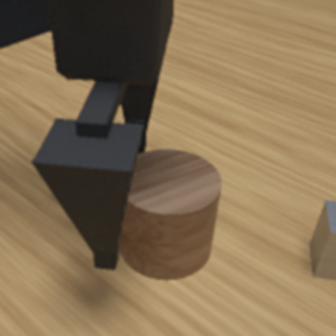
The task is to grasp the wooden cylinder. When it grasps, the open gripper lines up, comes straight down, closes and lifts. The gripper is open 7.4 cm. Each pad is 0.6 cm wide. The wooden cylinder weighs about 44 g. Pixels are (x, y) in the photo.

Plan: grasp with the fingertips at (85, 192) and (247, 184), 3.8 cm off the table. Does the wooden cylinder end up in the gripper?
Yes
